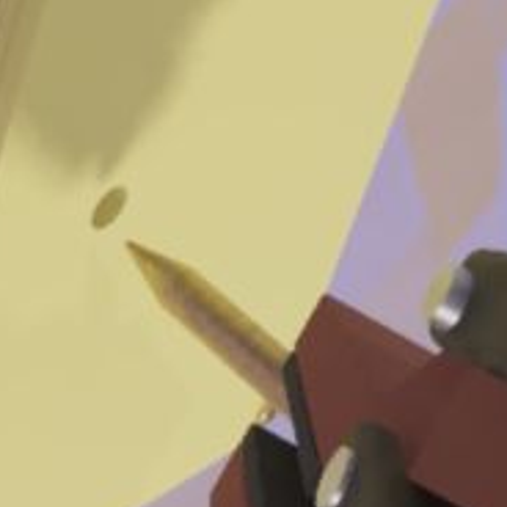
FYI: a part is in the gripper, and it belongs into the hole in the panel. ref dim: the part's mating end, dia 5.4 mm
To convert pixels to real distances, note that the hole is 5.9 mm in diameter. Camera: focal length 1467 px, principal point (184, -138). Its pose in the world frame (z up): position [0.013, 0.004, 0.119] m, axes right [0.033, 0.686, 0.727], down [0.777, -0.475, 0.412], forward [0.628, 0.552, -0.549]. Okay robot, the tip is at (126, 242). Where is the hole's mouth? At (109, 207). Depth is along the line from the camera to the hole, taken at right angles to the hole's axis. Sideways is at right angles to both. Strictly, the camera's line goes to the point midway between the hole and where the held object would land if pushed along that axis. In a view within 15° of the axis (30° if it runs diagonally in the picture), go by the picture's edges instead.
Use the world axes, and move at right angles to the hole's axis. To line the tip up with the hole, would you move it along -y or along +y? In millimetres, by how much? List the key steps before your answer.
Move toward the bottom of the picture ≈ -1.9 mm, along [0.44, -0.90, 0.00]
Move to the far side ≈ 4.0 mm, along [0.90, 0.44, 0.00]
y: -1.9 × -0.9 + 4.0 × 0.44 = 3.5 mm
Final answer: 3.5 mm +y
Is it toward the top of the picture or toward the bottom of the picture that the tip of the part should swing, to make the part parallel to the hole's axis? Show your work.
Tip at (126, 242)
20 mm back along its center line: (258, 358)
If it were straight, that would be at (262, 349)
The difference has a component of 9.9 px toward the bottom of the picture
At about 9.85 px/mm, that's 9.9 / 9.85 = 1.0 mm
Its back end leans asin(1.0 / 20) = 3° that way, so its tip points toward the top of the picture
Final answer: down
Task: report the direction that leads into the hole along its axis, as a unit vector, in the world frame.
[0.00, 0.00, -1.00]
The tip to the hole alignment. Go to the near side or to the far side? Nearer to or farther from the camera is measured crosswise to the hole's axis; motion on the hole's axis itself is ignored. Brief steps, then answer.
Tip at (126, 242), hole at (109, 207)
Gap along the axis ≈ 6.6 mm
Pushed straight in, it lands at (86, 211)
Its miss has a component of 16.6 px to the near side
Scale that way ≈ 4.18 px/mm
Offset = 16.6 / 4.18 = 4.0 mm
Final answer: far side
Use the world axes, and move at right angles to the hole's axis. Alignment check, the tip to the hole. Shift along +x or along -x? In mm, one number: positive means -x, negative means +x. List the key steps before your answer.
Move toward the bottom of the picture ≈ -1.9 mm, along [0.44, -0.90, 0.00]
Move to the far side ≈ 4.0 mm, along [0.90, 0.44, 0.00]
x: -1.9 × 0.44 + 4.0 × 0.9 = 2.8 mm
Final answer: -2.8
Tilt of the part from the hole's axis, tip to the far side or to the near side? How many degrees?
2° to the near side
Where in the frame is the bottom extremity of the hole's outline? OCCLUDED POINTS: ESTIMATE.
(93, 228)
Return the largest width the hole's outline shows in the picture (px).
52
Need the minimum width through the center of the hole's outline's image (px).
24
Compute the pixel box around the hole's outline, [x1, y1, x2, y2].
[91, 185, 127, 229]
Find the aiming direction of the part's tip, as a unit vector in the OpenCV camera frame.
[-0.71, -0.47, 0.53]
